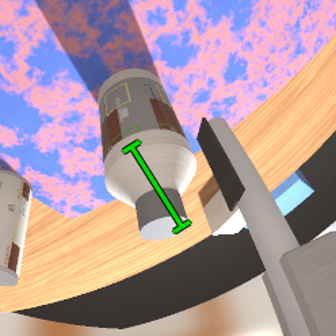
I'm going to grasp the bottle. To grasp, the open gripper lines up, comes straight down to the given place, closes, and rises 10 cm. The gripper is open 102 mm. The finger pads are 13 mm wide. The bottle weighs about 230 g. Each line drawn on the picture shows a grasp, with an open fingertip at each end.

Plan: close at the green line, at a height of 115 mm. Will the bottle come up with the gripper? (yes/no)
yes
